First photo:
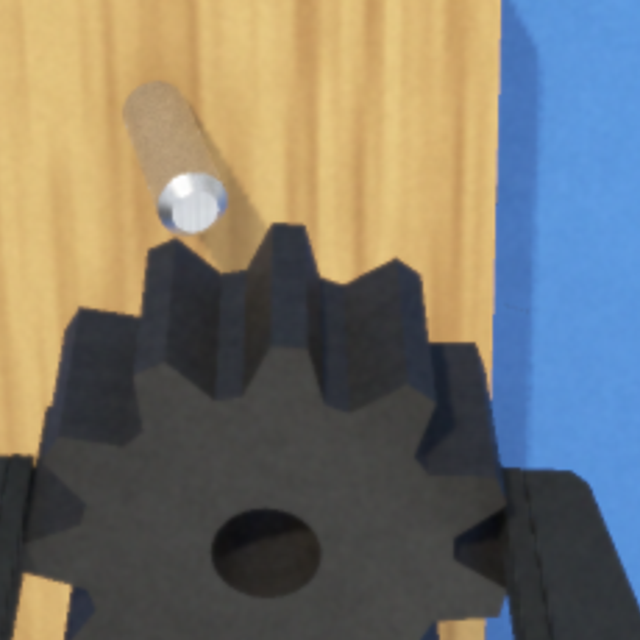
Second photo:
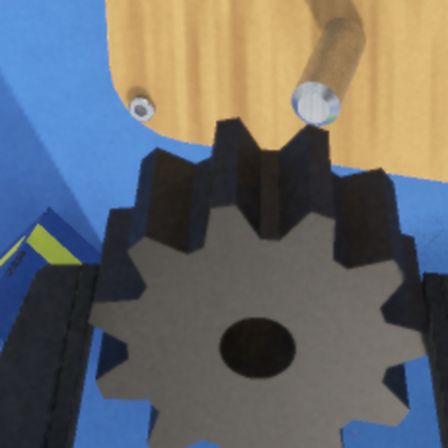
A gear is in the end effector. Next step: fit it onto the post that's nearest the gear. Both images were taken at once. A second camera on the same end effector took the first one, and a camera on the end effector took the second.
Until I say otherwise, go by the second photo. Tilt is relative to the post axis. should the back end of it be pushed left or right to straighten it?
left

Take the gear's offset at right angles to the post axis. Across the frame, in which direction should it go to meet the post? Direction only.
left

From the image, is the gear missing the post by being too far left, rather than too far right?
No

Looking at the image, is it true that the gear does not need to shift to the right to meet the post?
Yes
